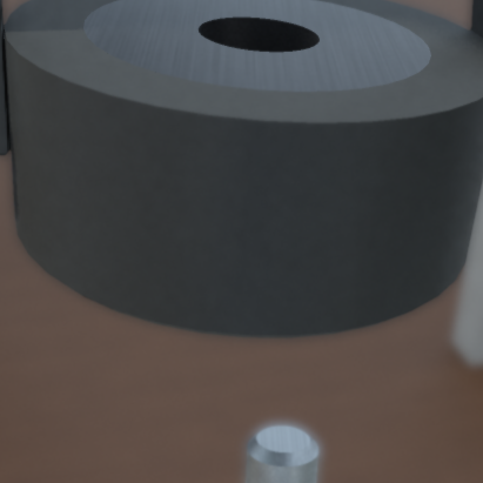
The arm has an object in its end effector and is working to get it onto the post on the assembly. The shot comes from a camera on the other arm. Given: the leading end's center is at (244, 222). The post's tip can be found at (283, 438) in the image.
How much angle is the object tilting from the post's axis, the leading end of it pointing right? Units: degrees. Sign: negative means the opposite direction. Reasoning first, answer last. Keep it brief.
Leading end at (244, 222)
10 mm back along its center line: (252, 114)
If it were straight, that would be at (248, 109)
The difference has a component of 5.0 px right
At about 11.89 px/mm, that's 5.0 / 11.89 = 0.4 mm
Its back end leans asin(0.4 / 10) = 2° that way, so its leading end points left
Final answer: -2

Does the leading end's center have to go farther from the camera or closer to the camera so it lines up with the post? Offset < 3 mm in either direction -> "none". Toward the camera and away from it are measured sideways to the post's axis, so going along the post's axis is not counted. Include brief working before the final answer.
Leading end at (244, 222), post at (283, 438)
Gap along the axis ≈ 22.2 mm
Pushed straight on, it lands at (236, 440)
Its miss has a component of 4.1 px closer to the camera
Scale that way ≈ 5.27 px/mm
Offset = 4.1 / 5.27 = 0.8 mm
Final answer: none

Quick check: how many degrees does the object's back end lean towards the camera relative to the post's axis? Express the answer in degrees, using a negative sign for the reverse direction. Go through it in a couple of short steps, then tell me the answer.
Leading end at (244, 222)
10 mm back along its center line: (252, 114)
If it were straight, that would be at (248, 109)
The difference has a component of 3.5 px closer to the camera
At about 2.45 px/mm, that's 3.5 / 2.45 = 1.4 mm
Its back end leans asin(1.4 / 10) = 8° that way, so its leading end points farther from the camera
Final answer: 8

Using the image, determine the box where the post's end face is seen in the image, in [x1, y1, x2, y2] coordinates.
[256, 424, 310, 452]

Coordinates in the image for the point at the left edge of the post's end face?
(256, 437)

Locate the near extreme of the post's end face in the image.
(283, 452)

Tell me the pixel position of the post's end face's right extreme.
(310, 439)

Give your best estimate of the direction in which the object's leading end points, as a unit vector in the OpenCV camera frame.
[-0.09, 0.86, 0.50]

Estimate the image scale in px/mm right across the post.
10.2

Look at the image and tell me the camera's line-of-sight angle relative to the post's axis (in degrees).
60°

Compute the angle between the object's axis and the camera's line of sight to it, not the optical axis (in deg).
64°

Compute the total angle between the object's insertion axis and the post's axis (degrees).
9°
